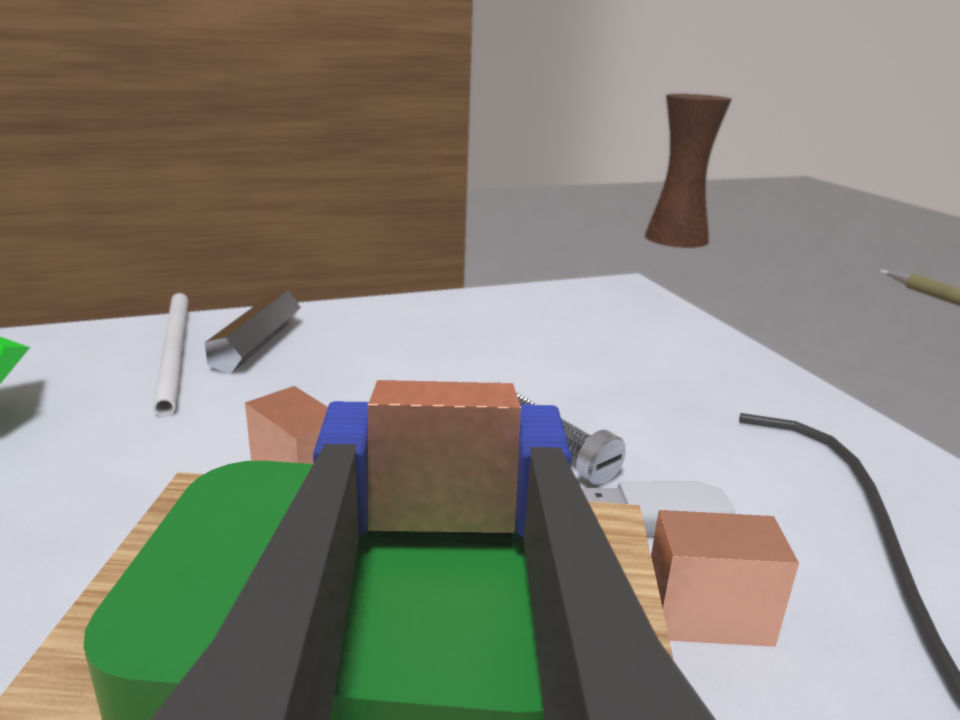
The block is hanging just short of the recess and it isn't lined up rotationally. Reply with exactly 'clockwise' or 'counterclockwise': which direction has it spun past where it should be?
counterclockwise
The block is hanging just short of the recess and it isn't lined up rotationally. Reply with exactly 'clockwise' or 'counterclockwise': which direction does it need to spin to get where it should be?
clockwise
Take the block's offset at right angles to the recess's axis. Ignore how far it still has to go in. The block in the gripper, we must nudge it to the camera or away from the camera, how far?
Away from the camera, 4.1 mm.
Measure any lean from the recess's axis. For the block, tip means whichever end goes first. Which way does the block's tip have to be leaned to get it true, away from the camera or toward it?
Away
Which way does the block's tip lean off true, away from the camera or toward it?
Toward
